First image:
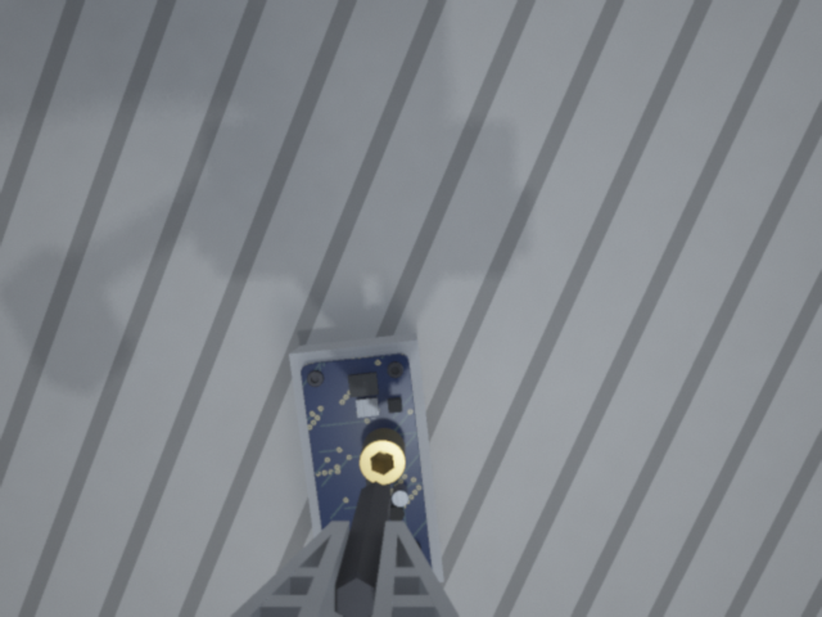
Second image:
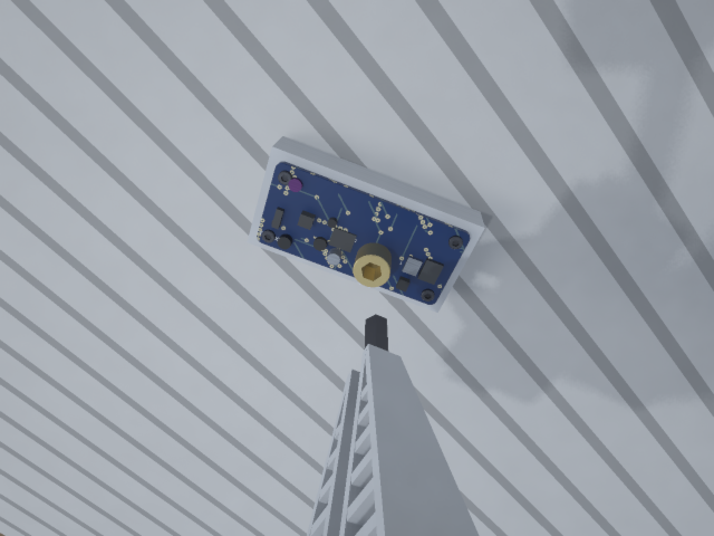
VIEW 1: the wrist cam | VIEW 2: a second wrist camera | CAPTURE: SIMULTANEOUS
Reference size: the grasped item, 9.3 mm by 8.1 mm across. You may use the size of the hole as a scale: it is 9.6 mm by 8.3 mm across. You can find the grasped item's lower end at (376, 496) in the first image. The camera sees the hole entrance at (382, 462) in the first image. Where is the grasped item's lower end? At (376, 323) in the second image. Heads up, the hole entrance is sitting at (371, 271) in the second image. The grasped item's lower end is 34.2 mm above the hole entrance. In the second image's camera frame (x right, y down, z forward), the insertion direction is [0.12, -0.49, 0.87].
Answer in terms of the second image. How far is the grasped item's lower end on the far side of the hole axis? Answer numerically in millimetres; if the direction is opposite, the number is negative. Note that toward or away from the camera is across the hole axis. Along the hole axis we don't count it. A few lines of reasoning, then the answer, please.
The second image: tip at (376, 323), hole at (371, 271)
The first image: tip at (376, 496), hole at (382, 462)
Let g be the gap along the axis, d the offset away from the second image's camera, and s the offset to the right in the second image
s ≈ 5.3 mm
In the second image it looks 18.5 mm out along the axis: 0.5 g + 0.86 d - 0.02 s = 18.5
In the first image it looks 9.0 mm out along the axis: 0.41 g - 0.39 d - 0.82 s = 9.0
Solving: g = 34.2 mm, d = 1.7 mm
Answer: 1.7

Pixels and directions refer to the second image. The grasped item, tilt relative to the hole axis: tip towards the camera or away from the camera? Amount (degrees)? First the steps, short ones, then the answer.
If it were straight, the grasped item would be seen about 36° from end-on
It's seen about 37° from end-on
Its rear end leans 37 - 36 = 1° away from the camera, so its tip points towards the camera
Answer: Towards, 1°
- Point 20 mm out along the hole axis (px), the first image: (379, 490)
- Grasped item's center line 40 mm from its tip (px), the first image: (359, 584)
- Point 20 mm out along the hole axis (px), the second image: (366, 296)
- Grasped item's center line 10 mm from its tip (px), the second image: (376, 340)
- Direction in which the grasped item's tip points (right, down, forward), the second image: [0.03, -0.51, 0.86]
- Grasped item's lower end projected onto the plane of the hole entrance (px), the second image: (382, 277)
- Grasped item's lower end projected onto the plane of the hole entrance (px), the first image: (382, 447)

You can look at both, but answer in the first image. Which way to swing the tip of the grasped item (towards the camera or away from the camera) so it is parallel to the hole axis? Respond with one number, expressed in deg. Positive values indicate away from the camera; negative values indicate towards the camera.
-5

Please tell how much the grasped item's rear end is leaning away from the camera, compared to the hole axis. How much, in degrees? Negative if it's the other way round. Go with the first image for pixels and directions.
-5
